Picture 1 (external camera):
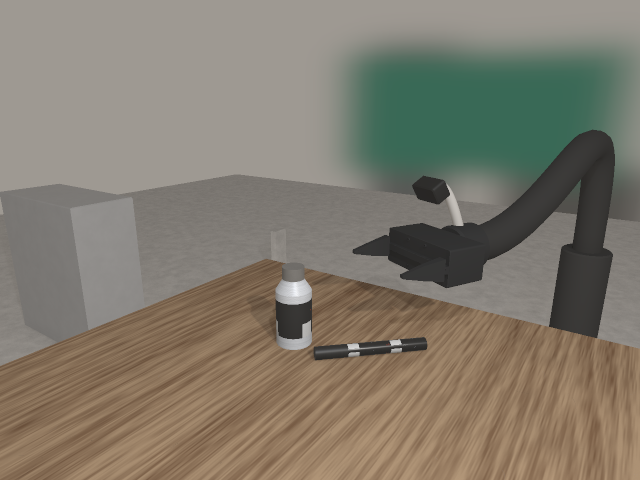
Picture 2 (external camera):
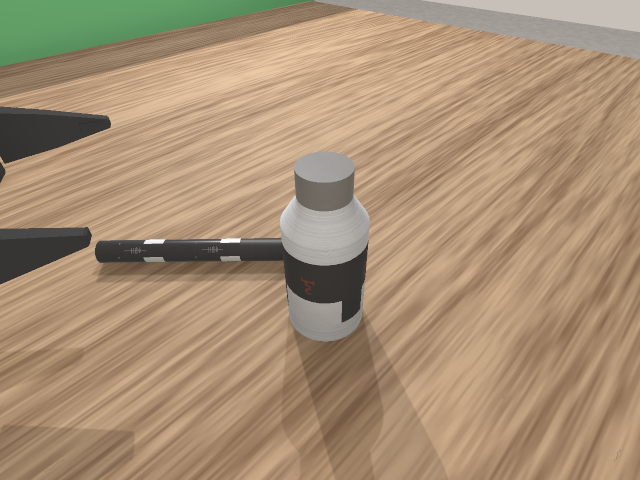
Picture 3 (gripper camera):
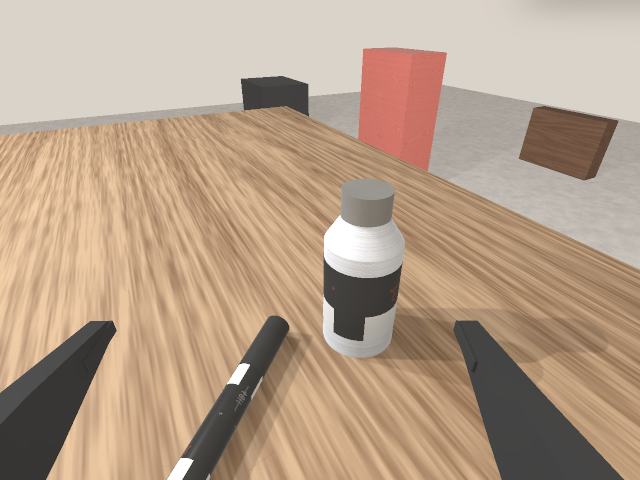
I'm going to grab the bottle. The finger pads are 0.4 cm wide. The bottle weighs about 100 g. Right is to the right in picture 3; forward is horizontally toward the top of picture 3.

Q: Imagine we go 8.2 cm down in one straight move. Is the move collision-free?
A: No.
